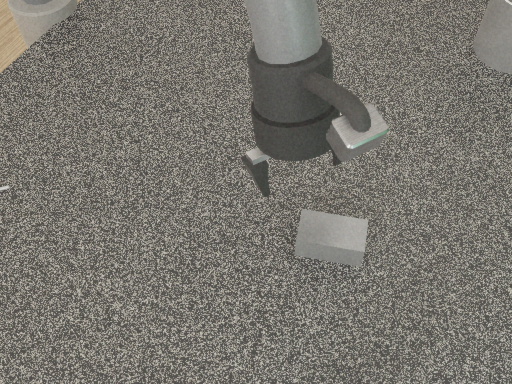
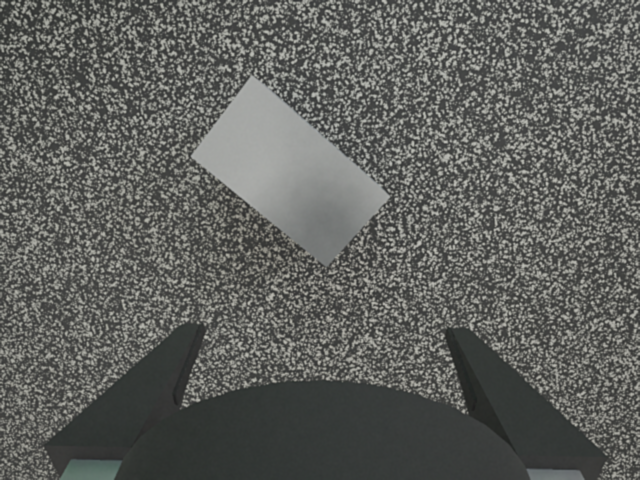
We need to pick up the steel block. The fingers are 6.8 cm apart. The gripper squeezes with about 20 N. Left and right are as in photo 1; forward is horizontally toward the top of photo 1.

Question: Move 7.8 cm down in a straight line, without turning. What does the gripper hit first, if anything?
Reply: The table
